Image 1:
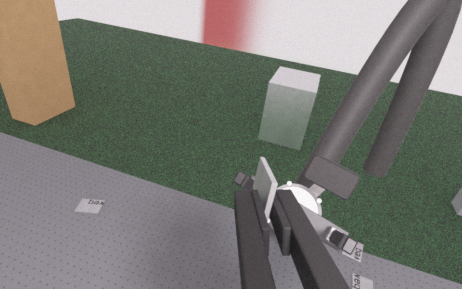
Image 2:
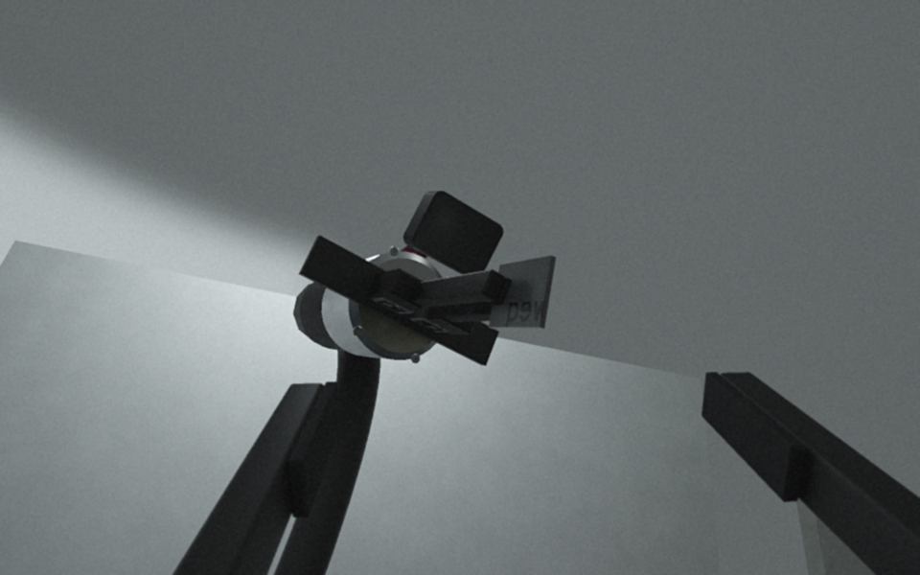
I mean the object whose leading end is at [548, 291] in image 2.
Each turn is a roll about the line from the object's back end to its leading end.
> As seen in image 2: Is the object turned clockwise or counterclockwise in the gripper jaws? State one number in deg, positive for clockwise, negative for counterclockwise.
-13
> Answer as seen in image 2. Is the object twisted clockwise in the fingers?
no
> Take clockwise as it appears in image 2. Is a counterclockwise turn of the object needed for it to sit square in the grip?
no
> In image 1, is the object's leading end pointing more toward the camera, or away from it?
away
